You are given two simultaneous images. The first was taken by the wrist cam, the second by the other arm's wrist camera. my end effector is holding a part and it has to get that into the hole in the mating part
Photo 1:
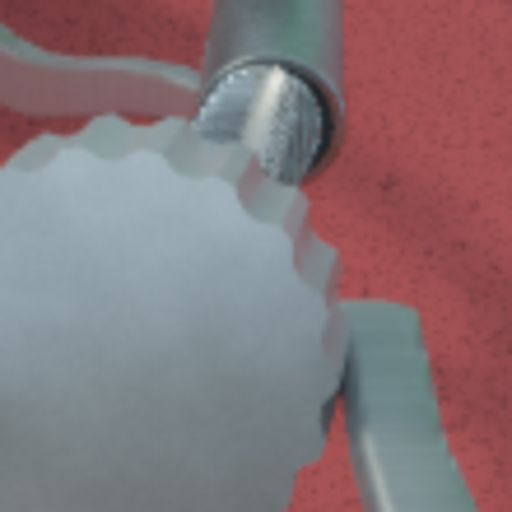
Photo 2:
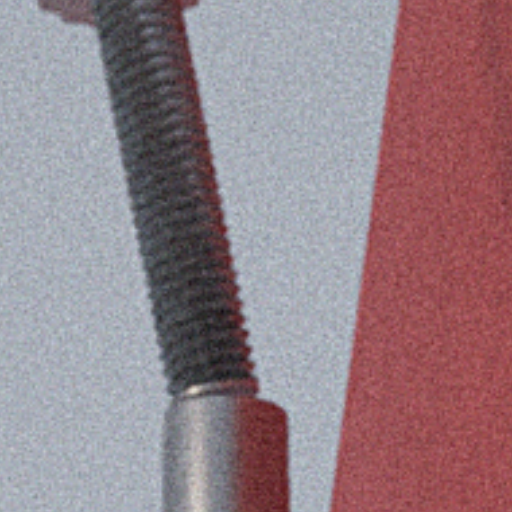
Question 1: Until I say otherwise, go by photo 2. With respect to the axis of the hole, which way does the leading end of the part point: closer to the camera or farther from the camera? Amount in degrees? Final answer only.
7 degrees farther

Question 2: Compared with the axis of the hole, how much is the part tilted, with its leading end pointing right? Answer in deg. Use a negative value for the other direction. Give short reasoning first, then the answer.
Leading end at [215, 400]
50 mm back along its center line: [159, 121]
If it were straight, that would be at [214, 135]
The difference has a component of 53.9 px left
At about 5.75 px/mm, that's 53.9 / 5.75 = 9.4 mm
Its back end leans asin(9.4 / 50) = 11° that way, so its leading end points right
Final answer: 11
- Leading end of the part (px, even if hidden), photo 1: [264, 121]
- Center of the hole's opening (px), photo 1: [270, 126]
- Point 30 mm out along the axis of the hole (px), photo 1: [263, 228]
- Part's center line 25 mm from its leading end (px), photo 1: [235, 168]
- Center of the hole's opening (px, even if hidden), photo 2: [225, 415]
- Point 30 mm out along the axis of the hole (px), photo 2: [224, 251]
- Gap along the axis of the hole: 2.3 mm
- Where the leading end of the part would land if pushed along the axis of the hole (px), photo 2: [215, 414]
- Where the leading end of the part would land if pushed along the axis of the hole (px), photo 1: [264, 115]
